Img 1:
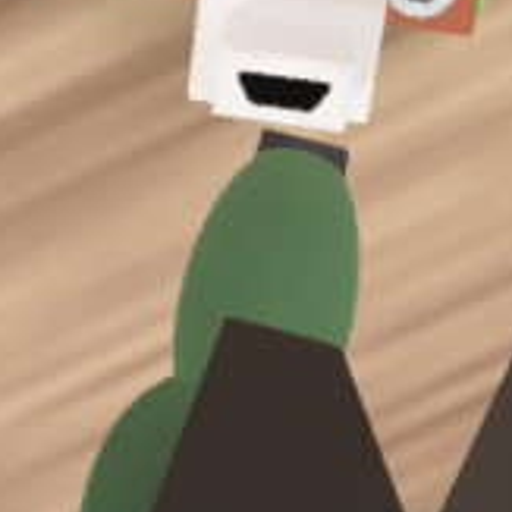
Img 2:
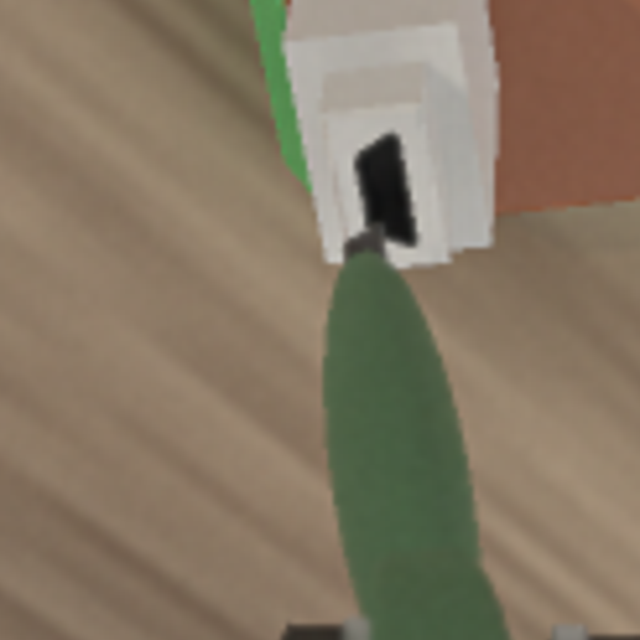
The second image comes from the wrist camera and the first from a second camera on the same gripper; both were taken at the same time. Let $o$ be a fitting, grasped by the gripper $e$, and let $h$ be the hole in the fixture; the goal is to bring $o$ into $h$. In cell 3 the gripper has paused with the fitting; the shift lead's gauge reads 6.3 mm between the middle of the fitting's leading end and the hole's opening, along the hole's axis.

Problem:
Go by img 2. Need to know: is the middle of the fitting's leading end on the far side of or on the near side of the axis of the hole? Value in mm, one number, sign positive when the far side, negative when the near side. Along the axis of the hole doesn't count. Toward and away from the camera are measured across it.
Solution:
2.0

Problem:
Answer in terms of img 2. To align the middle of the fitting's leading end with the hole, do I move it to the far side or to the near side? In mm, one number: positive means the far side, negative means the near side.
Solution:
-2.0

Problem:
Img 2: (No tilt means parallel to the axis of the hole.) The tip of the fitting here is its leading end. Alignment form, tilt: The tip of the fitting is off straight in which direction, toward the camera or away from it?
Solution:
The tip is off straight by 7° away from the camera.

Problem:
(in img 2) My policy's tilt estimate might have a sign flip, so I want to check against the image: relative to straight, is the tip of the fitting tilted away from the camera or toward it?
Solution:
The tip is tilted away from the camera.

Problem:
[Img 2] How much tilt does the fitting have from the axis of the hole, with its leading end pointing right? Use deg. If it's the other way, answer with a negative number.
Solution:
-6

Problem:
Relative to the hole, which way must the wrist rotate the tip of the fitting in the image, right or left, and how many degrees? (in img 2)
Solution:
Right, 6 degrees
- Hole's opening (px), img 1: (282, 92)
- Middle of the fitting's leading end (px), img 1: (303, 151)
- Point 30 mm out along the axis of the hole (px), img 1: (267, 325)
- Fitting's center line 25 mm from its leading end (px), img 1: (267, 302)
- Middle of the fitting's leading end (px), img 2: (365, 277)
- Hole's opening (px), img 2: (384, 192)
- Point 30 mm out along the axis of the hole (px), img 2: (352, 482)
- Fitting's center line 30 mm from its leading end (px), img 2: (410, 535)
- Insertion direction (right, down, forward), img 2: [-0.04, -0.57, 0.82]
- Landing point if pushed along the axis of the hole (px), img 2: (371, 224)
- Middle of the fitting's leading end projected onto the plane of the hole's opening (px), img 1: (305, 108)
